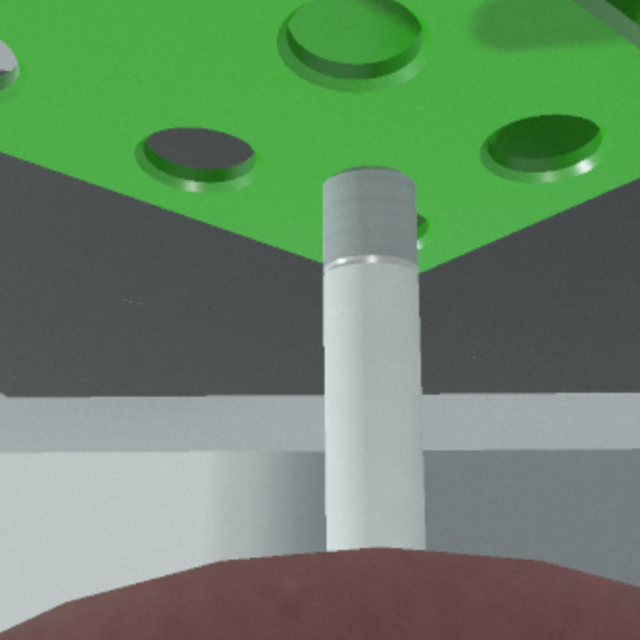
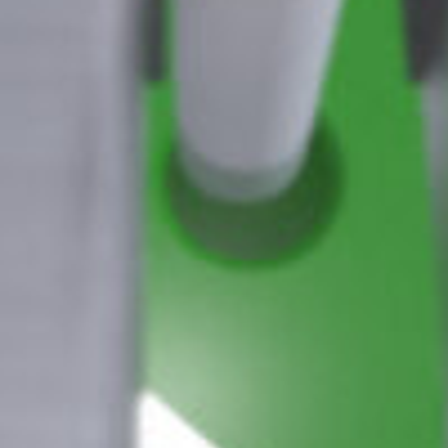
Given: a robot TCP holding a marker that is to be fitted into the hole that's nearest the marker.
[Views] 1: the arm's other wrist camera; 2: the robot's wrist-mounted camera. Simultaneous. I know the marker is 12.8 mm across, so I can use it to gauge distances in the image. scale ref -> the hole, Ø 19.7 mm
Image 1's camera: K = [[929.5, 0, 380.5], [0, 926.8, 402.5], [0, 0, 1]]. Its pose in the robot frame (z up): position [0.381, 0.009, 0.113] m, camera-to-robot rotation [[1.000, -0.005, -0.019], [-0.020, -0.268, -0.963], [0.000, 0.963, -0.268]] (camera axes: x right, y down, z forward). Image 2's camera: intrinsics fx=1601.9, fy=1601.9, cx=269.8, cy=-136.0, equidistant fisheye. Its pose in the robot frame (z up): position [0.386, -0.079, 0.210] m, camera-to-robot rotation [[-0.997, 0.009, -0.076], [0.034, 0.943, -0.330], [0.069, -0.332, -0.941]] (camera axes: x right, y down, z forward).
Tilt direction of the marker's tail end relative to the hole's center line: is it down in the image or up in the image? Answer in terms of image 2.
up

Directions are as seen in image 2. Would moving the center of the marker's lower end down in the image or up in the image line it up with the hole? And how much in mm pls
0.1 mm down

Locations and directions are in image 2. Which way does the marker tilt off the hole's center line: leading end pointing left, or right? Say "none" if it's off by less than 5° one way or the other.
none

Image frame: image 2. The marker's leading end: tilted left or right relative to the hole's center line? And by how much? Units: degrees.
1.3° right
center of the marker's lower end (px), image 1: [369, 181]
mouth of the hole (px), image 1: [355, 46]
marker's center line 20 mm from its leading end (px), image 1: [371, 322]
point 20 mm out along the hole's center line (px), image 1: [353, 171]
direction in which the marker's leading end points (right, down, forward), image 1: [-0.02, -0.99, 0.15]
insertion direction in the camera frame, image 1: [0.00, -0.96, 0.27]
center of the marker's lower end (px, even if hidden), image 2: [240, 144]
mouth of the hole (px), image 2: [249, 175]
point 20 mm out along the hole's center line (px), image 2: [260, 147]
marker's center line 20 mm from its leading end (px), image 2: [247, 82]
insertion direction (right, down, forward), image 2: [-0.07, 0.33, 0.94]
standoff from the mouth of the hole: 21.5 mm
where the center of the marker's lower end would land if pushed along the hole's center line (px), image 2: [231, 174]
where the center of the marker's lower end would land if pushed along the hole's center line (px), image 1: [369, 47]
